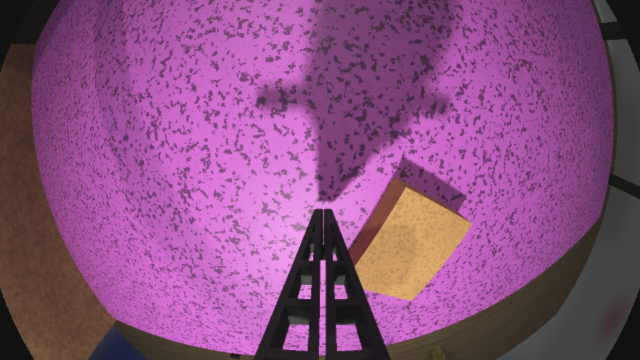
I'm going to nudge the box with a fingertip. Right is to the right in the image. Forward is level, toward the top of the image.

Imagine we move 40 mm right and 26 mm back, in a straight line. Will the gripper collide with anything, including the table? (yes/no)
yes

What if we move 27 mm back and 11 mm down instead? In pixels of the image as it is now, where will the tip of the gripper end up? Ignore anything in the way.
(322, 239)

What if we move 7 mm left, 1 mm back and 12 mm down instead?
(313, 208)
